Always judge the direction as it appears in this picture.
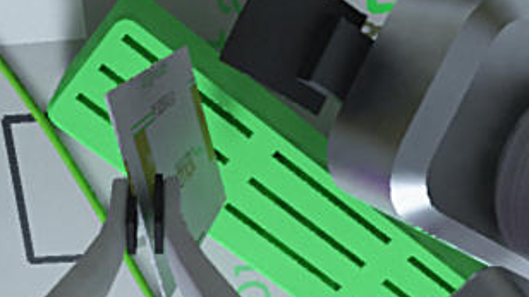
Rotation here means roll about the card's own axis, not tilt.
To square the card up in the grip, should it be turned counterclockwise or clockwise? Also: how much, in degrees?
Clockwise, 14 deg
